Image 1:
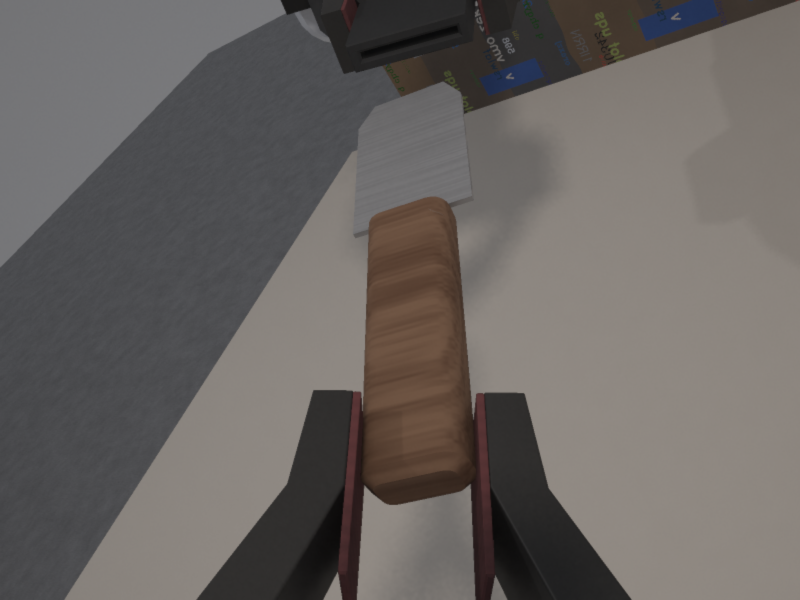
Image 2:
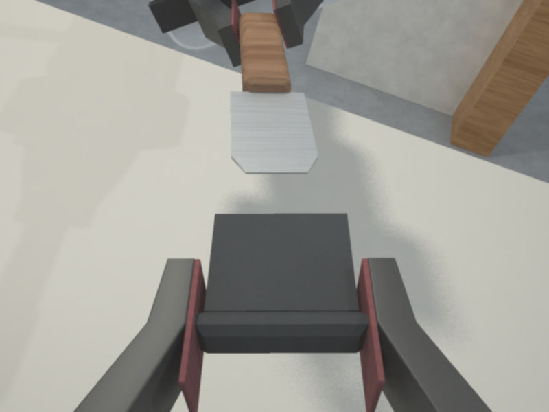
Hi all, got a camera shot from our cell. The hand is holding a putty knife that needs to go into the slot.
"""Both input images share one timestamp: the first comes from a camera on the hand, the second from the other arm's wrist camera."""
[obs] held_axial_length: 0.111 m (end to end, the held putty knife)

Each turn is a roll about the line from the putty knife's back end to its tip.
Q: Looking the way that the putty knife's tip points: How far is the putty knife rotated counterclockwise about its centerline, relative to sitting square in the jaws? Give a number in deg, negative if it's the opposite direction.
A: 22.2
